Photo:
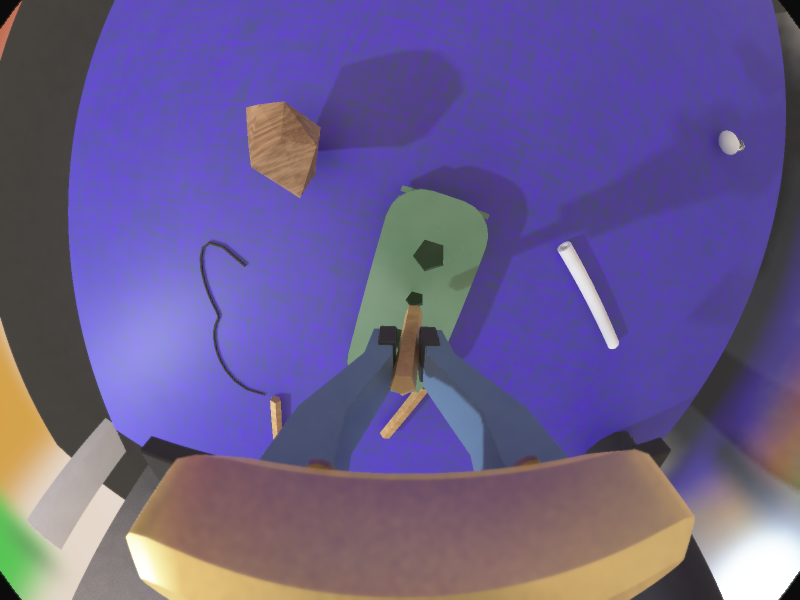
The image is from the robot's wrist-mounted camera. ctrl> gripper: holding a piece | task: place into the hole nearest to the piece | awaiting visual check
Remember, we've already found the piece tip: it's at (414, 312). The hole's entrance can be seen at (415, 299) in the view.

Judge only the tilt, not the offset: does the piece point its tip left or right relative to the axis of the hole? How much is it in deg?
Right, 5°
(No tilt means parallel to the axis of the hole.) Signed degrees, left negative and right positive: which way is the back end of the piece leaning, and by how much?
-5°
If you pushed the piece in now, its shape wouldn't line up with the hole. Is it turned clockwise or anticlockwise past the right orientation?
It's turned anticlockwise past it.
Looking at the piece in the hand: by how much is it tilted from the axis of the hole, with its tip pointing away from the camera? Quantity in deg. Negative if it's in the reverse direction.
2
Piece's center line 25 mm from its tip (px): (410, 334)
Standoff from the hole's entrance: 15 mm
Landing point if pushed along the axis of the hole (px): (413, 300)
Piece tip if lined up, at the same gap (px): (416, 311)
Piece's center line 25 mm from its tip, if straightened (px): (416, 335)
